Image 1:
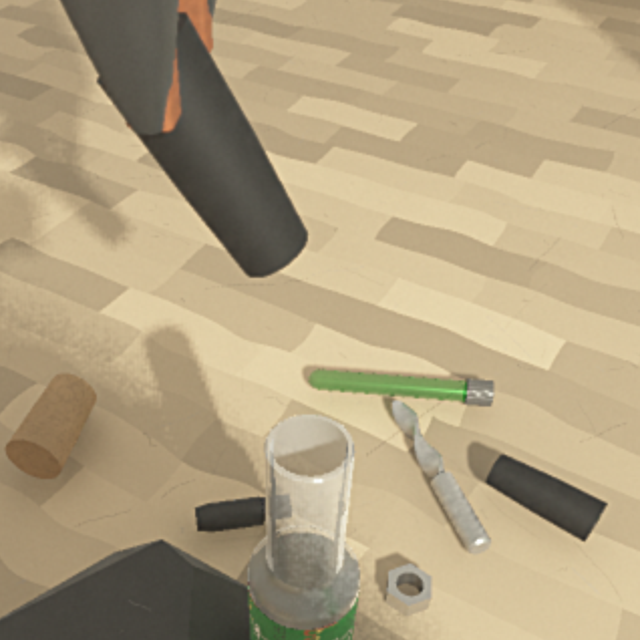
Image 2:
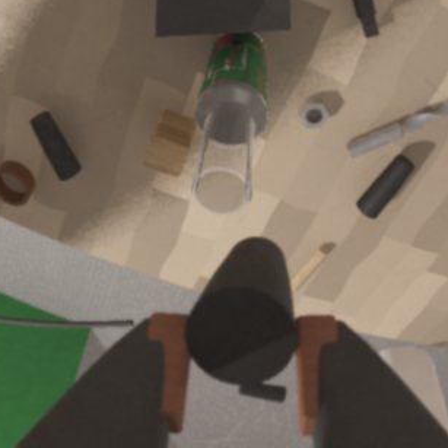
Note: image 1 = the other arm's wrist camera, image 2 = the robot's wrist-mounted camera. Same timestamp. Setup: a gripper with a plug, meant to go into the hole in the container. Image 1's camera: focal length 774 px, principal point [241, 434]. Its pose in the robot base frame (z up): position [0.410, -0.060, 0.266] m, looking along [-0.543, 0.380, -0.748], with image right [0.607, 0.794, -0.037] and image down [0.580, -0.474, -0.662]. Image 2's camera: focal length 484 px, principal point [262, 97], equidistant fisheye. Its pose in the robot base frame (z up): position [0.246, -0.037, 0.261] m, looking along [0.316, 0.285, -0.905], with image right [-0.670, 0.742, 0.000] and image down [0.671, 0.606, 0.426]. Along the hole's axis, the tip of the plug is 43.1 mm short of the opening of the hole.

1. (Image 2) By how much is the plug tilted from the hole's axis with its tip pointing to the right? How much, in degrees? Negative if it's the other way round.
5
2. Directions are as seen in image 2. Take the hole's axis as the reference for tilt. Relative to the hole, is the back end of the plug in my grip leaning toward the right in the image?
No
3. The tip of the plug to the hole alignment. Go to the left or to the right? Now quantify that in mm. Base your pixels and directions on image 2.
left, 11.2 mm
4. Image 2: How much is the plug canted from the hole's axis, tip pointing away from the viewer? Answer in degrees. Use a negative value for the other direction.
29
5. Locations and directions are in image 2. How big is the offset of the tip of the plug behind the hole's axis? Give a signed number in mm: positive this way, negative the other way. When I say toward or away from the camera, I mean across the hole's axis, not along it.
-10.5
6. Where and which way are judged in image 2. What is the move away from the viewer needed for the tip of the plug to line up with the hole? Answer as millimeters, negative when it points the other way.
10.5
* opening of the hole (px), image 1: [309, 446]
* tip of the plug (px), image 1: [275, 251]
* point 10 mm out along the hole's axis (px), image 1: [310, 416]
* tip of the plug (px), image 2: [256, 264]
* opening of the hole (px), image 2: [221, 192]
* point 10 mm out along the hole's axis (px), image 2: [219, 211]
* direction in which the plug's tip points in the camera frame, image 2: [0.05, 0.07, 1.00]
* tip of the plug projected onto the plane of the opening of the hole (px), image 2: [257, 168]
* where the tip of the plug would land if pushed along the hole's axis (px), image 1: [275, 403]
